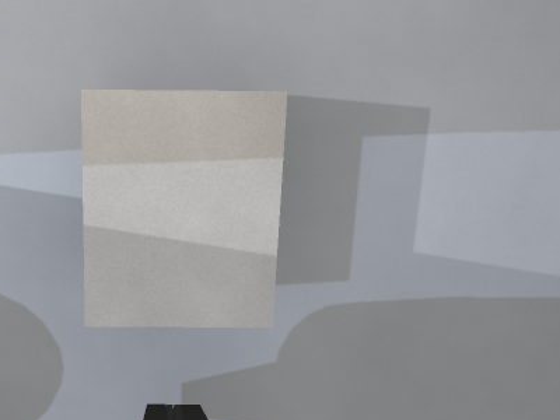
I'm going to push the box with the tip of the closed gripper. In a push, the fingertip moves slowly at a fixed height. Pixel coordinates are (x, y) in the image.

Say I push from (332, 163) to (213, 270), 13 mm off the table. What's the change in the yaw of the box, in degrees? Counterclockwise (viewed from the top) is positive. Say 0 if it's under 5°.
-21
